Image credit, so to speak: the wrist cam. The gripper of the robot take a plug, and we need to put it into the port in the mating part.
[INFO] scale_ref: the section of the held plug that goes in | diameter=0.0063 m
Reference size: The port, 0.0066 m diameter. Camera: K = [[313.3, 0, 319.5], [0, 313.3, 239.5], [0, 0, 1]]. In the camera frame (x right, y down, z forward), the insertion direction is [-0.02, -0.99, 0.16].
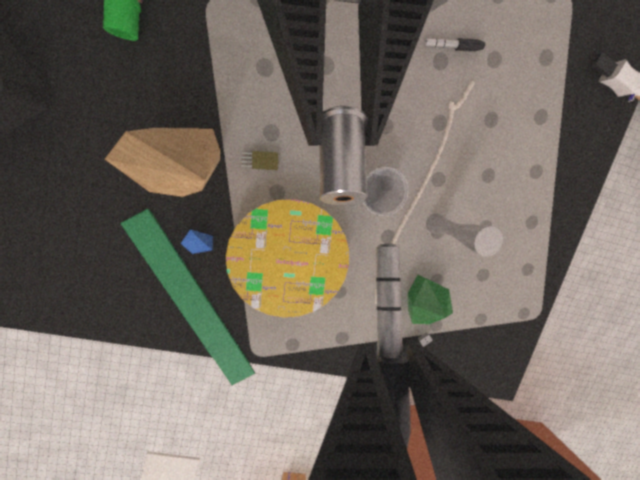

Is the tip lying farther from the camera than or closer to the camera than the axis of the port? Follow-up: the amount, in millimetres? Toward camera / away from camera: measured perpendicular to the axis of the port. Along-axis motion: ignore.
closer, 34.4 mm

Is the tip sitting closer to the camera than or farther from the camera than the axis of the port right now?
closer

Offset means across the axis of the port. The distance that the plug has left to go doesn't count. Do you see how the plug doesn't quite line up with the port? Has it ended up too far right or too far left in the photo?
It's ended up too far right.

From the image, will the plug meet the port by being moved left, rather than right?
Yes

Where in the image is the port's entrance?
(343, 198)

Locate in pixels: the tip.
(387, 244)

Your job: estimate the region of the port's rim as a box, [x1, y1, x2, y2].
[335, 196, 351, 201]

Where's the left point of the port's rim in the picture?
(335, 199)

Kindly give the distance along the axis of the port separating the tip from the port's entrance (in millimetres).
24.0 mm

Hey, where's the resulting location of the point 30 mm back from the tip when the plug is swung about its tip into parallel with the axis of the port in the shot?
(393, 359)

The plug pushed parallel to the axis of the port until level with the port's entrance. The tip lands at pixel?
(382, 161)
